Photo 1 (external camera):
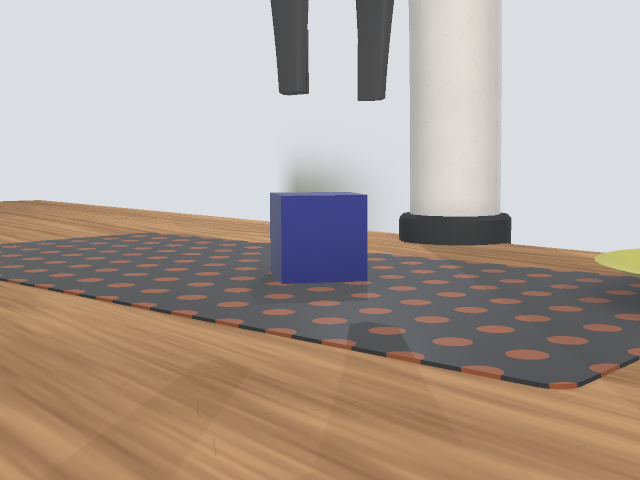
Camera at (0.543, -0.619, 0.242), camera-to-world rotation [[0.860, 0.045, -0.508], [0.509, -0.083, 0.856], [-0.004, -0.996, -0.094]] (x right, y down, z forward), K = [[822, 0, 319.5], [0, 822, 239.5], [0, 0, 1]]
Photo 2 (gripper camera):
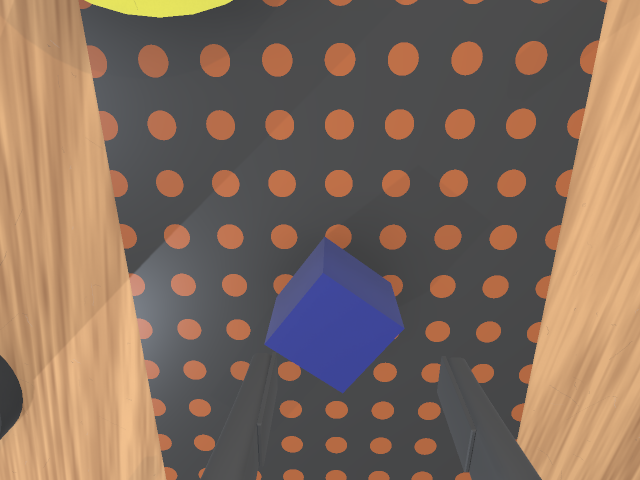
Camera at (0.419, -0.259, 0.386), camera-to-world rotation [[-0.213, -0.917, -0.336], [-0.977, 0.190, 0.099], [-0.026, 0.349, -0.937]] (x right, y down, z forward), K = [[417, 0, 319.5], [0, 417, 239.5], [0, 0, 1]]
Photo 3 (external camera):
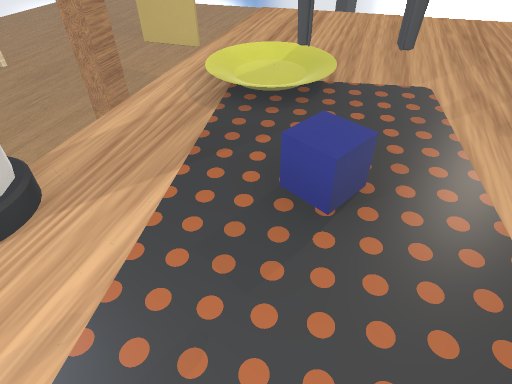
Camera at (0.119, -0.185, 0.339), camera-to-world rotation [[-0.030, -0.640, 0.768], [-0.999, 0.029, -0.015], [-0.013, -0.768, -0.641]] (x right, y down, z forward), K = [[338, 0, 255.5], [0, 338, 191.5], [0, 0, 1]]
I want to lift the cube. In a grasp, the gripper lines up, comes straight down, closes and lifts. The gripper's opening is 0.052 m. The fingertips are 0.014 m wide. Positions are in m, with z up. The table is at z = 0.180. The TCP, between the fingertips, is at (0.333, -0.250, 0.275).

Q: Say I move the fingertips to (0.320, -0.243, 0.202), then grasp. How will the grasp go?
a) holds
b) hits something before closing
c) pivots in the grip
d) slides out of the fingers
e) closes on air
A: b

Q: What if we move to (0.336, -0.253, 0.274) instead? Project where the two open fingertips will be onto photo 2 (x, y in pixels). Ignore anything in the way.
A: (284, 357) and (446, 361)

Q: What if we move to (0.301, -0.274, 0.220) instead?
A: (359, 340) and (471, 342)

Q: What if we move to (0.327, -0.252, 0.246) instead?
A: (294, 333) and (428, 336)

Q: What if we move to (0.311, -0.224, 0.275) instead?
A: (219, 431) and (369, 435)

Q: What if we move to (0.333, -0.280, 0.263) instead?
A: (367, 333) and (520, 336)

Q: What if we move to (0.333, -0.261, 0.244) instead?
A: (314, 314) and (448, 316)

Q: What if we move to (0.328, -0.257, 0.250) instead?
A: (306, 335) and (443, 338)

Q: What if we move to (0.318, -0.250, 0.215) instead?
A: (300, 313) and (411, 315)
